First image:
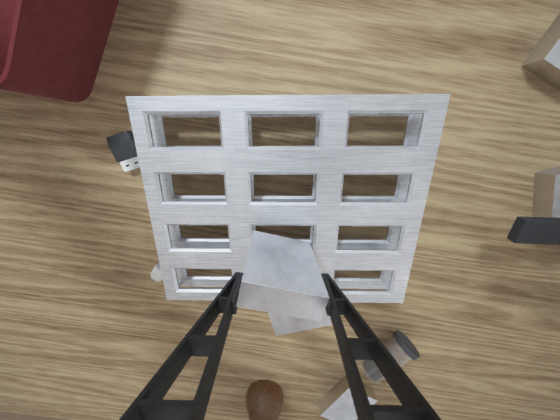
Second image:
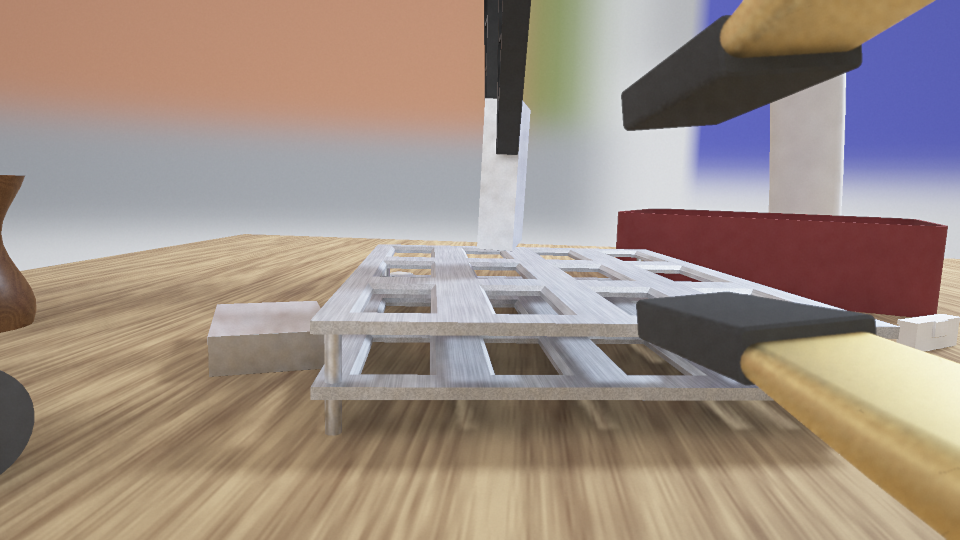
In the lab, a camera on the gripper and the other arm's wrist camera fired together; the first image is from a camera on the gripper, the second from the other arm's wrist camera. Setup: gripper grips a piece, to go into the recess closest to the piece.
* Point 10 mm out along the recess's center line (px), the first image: [283, 244]
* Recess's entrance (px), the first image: [283, 238]
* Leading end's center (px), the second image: [501, 244]
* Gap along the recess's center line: 11.9 mm
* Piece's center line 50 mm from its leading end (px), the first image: [281, 284]
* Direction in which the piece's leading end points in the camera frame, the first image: [-0.01, -0.29, 0.96]
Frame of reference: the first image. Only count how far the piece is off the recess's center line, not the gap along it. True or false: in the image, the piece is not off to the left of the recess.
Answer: False
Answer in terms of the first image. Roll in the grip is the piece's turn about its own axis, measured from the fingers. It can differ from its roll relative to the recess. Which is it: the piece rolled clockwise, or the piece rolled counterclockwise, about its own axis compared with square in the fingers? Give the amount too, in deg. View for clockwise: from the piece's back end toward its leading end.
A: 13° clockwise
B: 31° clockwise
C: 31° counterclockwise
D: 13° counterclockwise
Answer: A
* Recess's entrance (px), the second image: [499, 269]
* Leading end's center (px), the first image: [279, 244]
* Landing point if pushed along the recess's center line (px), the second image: [500, 268]
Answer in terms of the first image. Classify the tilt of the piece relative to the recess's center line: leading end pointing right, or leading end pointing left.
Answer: Left
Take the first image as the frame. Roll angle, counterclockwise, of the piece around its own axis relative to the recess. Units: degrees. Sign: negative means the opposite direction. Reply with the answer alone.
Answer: -13
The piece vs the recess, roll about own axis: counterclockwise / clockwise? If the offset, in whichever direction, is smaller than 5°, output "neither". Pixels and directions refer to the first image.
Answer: Clockwise
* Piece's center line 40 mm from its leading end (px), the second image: [506, 158]
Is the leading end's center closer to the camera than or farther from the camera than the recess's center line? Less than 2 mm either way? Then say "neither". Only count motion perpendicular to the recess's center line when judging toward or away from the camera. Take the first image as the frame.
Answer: neither
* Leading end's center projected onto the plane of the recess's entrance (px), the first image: [279, 238]
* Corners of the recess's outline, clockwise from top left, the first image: [251, 226], [314, 226], [313, 250], [253, 250]
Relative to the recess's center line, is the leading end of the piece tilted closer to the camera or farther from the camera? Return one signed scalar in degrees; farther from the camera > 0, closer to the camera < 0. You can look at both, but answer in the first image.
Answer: 1
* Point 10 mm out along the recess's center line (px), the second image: [500, 248]
